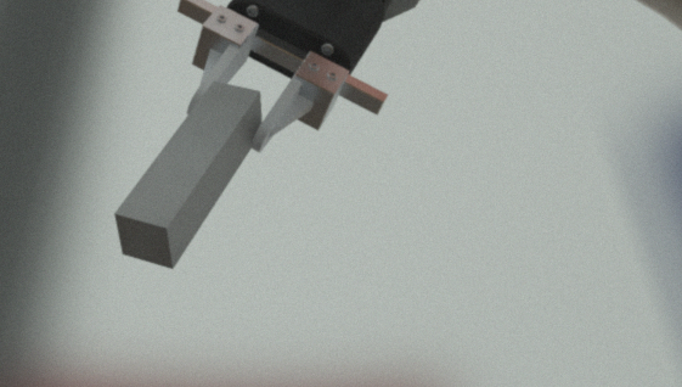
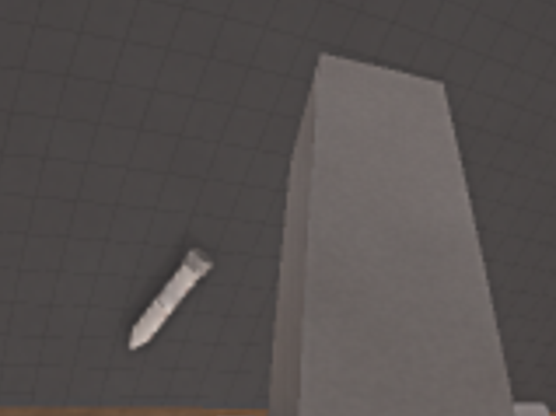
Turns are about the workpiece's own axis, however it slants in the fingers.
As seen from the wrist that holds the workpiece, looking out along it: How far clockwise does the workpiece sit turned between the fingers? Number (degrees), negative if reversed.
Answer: +19
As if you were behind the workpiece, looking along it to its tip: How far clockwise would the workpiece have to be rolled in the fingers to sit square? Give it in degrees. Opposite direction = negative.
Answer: -19
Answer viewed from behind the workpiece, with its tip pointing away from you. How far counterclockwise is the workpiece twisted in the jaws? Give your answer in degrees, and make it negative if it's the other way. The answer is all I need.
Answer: -19
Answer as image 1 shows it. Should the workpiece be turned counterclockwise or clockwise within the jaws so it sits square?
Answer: clockwise
